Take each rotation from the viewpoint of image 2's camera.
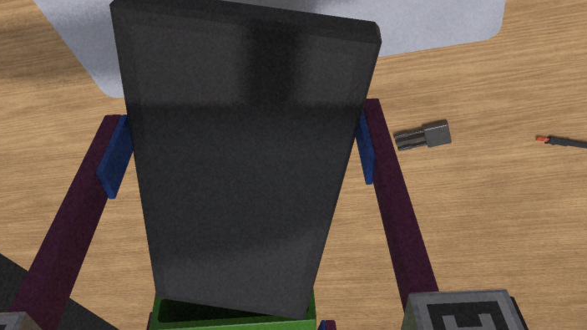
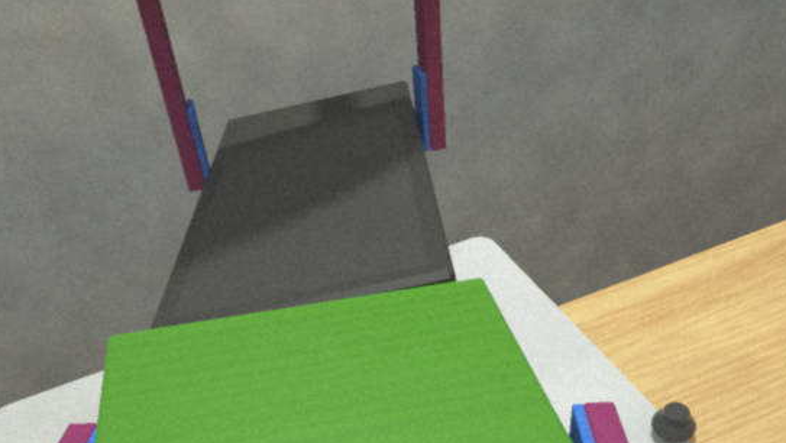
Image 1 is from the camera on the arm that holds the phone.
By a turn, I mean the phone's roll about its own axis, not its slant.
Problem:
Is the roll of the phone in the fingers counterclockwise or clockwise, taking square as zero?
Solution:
counterclockwise
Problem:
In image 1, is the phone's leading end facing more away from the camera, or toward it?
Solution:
away
